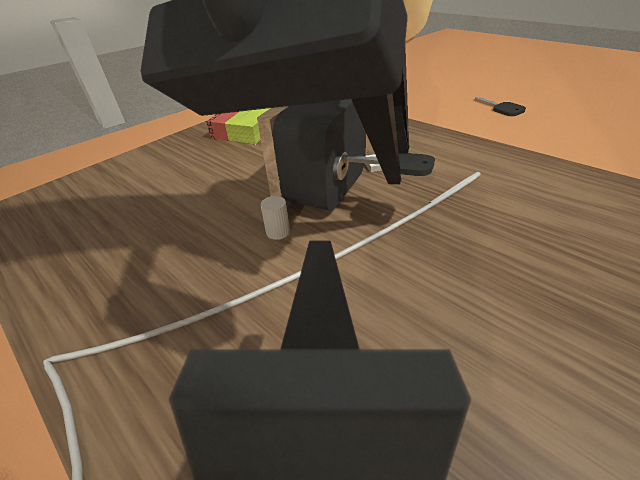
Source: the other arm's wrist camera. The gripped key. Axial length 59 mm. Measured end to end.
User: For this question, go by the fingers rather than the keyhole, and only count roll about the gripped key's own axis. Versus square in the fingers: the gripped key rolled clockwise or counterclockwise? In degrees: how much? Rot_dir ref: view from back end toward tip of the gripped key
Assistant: Can't tell exactly from this view: probably between 62° clockwise and 15° clockwise. I'd look again from closer, or from another side.
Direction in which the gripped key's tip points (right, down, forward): [-0.92, -0.17, 0.35]
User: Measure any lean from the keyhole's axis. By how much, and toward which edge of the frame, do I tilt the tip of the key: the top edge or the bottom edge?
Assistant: 5° toward the top edge
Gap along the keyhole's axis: 0.2 mm
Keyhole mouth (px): (343, 166)
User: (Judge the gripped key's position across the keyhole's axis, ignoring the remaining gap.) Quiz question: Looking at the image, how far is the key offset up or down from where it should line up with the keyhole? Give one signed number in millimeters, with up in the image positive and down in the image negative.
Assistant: +6.0 mm
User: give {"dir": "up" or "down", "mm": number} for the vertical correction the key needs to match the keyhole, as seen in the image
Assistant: {"dir": "down", "mm": 6.0}
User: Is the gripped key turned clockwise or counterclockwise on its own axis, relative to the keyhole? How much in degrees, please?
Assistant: Can't tell exactly from this view: somewhere between 13° clockwise and 34° counterclockwise. I'd look again from closer, or from another side.
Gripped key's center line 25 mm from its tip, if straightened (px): (379, 164)
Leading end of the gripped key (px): (344, 157)
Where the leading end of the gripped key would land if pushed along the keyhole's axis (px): (343, 157)
